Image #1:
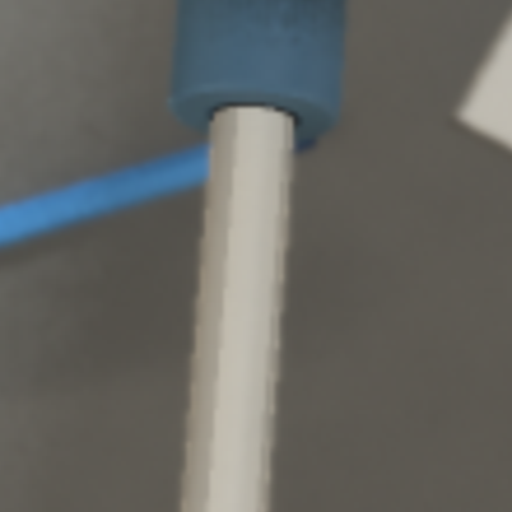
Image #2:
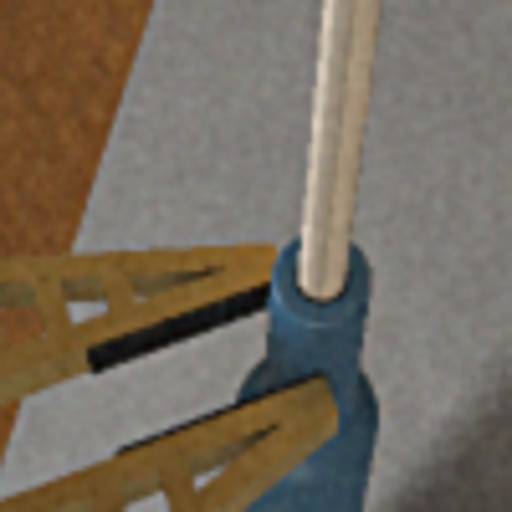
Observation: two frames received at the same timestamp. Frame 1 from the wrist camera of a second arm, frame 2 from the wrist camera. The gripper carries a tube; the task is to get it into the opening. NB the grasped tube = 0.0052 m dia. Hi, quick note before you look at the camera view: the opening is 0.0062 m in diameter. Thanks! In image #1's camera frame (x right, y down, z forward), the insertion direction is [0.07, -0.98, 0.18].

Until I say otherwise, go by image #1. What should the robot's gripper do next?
It's lined up and straight, so push it straight in.
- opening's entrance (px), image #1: x=253, y=118
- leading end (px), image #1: x=253, y=120
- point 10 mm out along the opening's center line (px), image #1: x=242, y=268
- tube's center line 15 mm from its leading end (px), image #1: x=236, y=347
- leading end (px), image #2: x=322, y=276
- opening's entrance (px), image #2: x=322, y=277
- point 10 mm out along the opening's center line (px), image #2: x=327, y=232
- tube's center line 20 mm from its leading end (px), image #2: x=332, y=183
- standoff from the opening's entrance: 0 mm
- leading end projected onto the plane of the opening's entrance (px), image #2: x=322, y=277
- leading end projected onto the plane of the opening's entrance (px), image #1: x=253, y=118
